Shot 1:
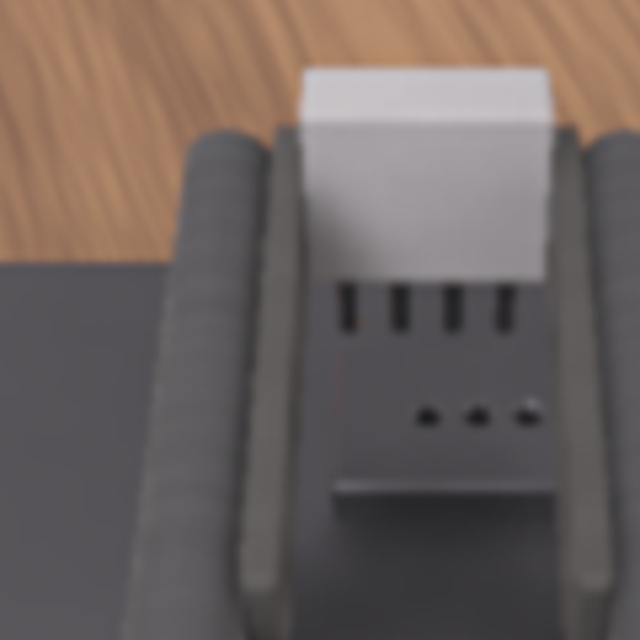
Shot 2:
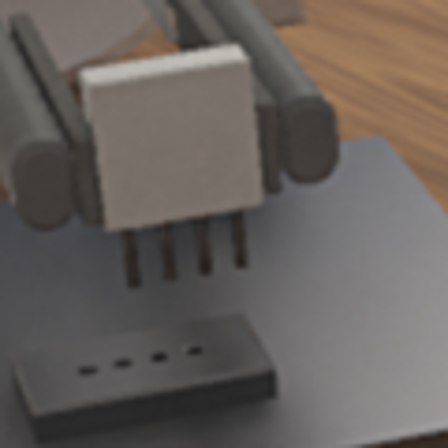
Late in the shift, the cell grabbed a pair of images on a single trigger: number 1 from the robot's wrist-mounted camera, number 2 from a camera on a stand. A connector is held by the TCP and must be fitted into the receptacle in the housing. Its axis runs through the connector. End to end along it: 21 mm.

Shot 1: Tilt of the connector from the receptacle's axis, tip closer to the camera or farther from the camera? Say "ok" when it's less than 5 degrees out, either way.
ok
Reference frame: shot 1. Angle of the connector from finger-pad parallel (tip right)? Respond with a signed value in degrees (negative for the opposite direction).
0.0
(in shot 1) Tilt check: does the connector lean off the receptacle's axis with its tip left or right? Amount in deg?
left, 0.1 degrees
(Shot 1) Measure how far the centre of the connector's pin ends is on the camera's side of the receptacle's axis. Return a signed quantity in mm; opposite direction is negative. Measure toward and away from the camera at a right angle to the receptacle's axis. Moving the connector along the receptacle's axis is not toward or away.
-1
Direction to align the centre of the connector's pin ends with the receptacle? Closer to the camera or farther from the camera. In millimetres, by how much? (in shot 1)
closer, 1 mm
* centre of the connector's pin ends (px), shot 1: (426,327)
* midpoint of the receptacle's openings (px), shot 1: (502,414)
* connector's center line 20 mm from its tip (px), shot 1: (426,106)
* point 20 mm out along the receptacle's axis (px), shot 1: (510,205)
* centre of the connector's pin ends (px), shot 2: (188,276)
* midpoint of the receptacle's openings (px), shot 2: (141,359)
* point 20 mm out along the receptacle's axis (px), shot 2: (118,167)
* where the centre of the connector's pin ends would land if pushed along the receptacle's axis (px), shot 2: (196,352)
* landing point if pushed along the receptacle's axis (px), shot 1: (426,407)
